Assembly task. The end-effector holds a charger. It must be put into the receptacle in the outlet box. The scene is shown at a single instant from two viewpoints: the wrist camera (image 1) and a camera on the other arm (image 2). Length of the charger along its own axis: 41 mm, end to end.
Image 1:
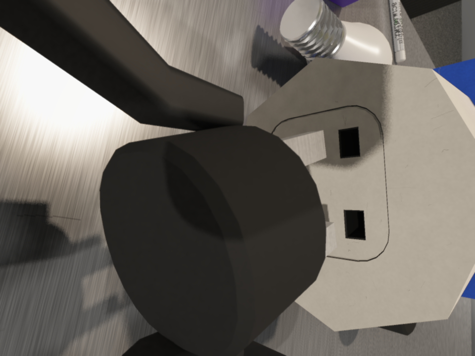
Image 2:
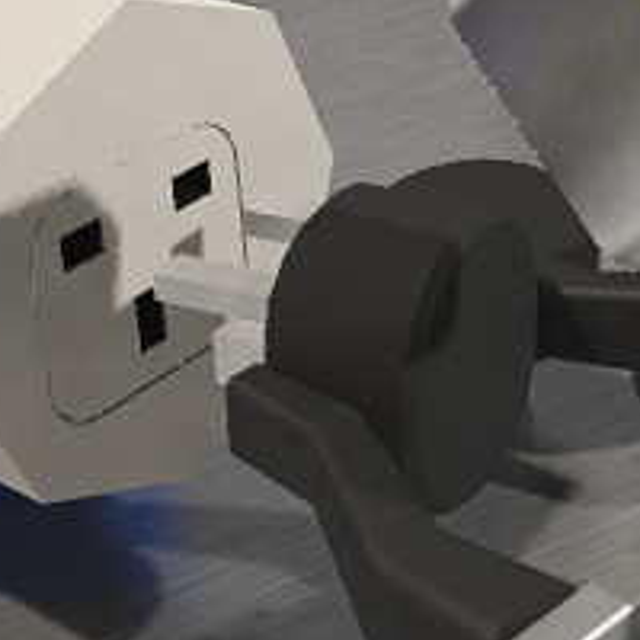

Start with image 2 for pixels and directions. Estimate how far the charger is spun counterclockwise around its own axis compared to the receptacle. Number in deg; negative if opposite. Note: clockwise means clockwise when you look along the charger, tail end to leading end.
-2

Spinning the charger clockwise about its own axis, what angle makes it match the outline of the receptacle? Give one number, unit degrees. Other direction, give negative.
-2

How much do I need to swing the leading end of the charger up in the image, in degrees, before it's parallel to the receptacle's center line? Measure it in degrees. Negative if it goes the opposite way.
7

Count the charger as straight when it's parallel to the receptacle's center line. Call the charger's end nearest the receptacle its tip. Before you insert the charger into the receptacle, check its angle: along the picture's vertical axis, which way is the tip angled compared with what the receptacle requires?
Down

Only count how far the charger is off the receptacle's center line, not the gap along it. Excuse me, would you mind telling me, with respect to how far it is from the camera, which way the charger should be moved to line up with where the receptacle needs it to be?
Nearer the camera

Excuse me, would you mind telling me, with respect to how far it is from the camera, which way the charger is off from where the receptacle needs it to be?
Too far from the camera

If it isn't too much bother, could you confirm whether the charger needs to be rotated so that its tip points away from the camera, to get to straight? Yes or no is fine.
Yes

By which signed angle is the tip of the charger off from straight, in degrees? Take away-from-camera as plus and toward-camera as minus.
-8°

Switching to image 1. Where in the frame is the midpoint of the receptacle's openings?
[319, 184]

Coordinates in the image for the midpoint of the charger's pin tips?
[290, 188]

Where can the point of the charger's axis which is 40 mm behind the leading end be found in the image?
[159, 250]

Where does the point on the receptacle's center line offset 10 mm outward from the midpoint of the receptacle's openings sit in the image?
[300, 187]

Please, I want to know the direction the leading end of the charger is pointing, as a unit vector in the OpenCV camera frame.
[0.67, -0.23, 0.70]

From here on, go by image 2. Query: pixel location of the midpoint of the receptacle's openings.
[145, 273]

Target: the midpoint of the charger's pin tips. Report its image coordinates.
[215, 304]

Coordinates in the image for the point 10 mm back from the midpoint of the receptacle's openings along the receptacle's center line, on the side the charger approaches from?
[195, 292]

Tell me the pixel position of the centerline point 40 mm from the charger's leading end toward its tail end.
[473, 362]

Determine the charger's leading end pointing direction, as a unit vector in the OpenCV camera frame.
[-0.84, -0.20, 0.51]

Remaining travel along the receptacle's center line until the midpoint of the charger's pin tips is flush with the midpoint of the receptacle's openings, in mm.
13.6 mm

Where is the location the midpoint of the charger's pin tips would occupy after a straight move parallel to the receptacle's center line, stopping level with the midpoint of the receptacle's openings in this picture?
[147, 278]

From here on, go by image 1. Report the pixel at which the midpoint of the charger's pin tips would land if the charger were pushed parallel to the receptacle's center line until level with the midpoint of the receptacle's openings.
[317, 185]
